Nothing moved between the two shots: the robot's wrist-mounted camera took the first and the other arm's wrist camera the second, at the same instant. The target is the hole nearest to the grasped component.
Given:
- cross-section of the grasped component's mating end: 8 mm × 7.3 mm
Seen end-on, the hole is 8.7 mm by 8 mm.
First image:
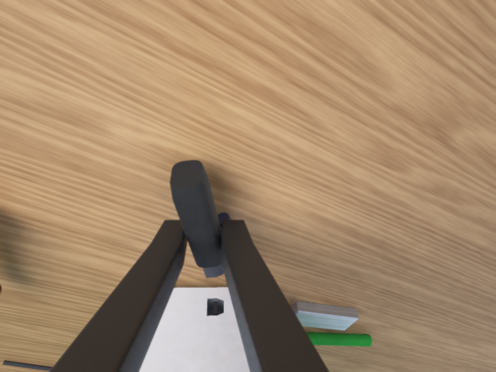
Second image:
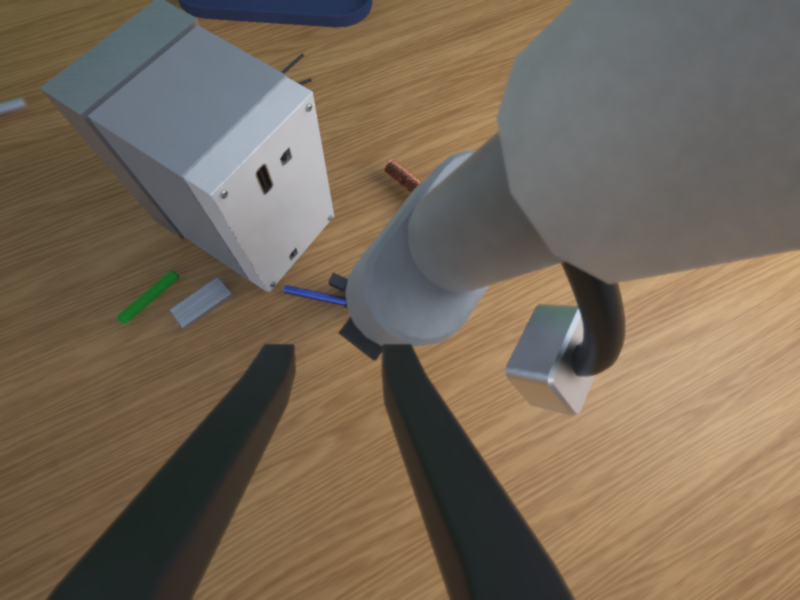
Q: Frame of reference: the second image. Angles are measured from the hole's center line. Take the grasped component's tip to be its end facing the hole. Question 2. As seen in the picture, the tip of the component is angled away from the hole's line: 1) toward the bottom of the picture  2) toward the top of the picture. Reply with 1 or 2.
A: 1
